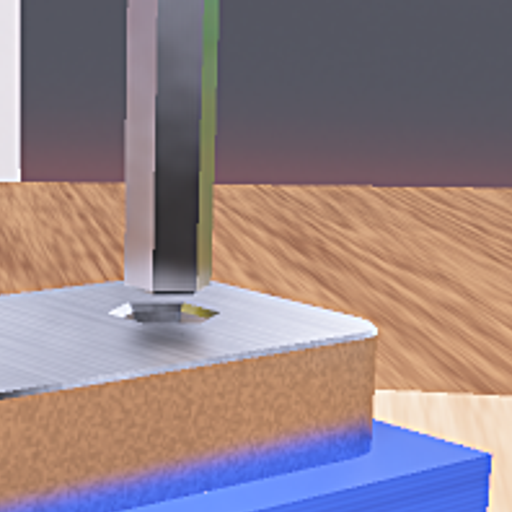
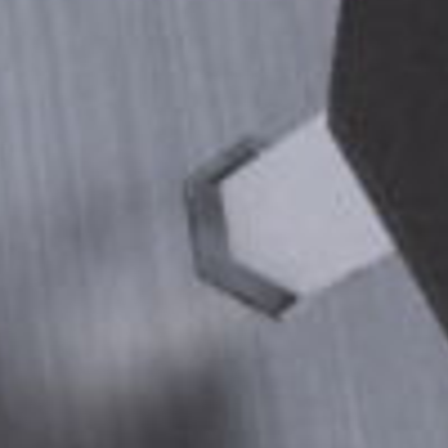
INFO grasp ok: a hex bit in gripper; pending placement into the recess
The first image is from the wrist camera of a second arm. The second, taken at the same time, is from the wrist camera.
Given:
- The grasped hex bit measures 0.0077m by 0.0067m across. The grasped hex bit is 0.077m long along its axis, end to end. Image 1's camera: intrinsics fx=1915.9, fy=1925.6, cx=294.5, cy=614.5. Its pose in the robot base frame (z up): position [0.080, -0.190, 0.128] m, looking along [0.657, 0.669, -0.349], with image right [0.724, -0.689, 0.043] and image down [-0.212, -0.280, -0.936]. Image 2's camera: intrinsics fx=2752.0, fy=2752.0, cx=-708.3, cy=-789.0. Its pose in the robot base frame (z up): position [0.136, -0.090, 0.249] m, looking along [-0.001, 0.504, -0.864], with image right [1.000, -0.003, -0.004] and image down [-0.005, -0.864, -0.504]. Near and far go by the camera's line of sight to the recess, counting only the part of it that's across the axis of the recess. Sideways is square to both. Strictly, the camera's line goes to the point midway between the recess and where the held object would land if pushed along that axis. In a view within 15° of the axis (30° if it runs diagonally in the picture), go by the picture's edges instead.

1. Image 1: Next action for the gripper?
It's lined up and straight, so push it straight in.
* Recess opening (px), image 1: (164, 312)
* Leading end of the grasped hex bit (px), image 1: (167, 288)
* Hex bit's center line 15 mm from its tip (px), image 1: (171, 111)
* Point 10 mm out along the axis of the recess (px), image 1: (166, 196)
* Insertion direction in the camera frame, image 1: [-0.04, 0.94, 0.35]
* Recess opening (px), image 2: (268, 228)
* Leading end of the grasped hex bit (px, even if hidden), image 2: (286, 222)
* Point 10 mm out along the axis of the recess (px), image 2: (328, 191)
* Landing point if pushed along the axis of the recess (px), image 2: (274, 229)
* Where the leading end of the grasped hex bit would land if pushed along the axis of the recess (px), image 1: (167, 312)
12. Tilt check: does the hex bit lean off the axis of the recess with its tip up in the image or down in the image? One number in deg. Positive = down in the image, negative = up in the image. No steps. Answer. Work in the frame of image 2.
0.0
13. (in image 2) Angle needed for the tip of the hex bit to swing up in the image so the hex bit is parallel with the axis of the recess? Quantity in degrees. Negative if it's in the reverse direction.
0.0
